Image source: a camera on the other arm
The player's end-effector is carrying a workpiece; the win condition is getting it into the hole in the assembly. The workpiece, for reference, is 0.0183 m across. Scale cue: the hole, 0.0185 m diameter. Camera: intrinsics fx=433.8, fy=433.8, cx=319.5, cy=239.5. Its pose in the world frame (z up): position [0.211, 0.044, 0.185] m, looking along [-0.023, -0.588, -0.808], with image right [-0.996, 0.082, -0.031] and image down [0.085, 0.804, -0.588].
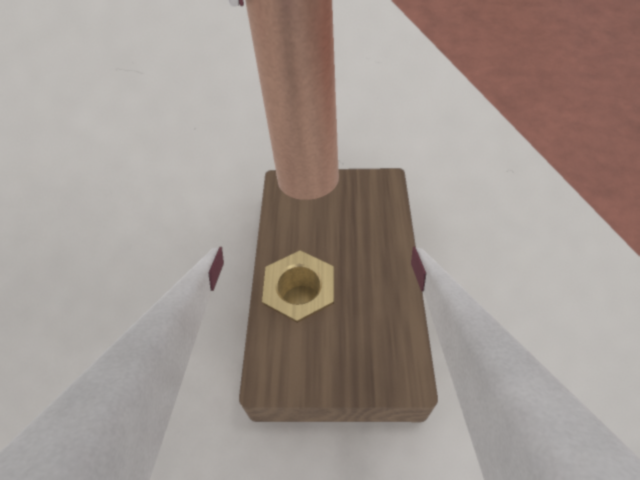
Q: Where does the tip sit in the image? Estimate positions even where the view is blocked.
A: (308, 178)

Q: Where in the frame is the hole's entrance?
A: (298, 283)

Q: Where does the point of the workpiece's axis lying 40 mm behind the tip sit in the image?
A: (294, 46)

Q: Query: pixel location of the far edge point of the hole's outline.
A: (296, 265)

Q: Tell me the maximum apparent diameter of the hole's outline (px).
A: 43 px

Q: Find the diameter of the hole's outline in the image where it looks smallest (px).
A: 37 px

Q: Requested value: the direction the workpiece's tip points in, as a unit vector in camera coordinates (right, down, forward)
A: [0.06, 0.65, 0.76]

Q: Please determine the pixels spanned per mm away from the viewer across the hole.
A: 2.0

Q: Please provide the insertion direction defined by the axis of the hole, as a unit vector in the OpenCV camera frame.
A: [0.03, 0.59, 0.81]

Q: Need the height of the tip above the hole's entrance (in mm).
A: 68 mm

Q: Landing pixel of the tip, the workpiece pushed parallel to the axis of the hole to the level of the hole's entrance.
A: (316, 290)

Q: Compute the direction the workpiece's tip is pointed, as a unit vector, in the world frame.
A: [-0.02, 0.08, -1.00]

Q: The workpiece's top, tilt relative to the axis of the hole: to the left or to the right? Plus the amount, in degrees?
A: Left, 1°

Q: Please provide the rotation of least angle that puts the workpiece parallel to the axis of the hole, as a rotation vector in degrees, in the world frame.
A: [-4, -1, 0]

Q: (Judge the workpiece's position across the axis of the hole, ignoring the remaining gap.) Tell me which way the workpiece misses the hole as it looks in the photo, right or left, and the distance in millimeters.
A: Right, 7 millimeters

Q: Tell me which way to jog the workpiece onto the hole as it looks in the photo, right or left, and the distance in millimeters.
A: Left, 7 millimeters

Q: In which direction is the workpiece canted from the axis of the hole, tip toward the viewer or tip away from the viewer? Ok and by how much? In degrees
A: Toward, 4°

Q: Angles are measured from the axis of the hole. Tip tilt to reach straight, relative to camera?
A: 4° away from the camera.

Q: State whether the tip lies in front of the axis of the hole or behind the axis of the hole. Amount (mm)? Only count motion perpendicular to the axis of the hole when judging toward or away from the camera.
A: In front, 4 mm
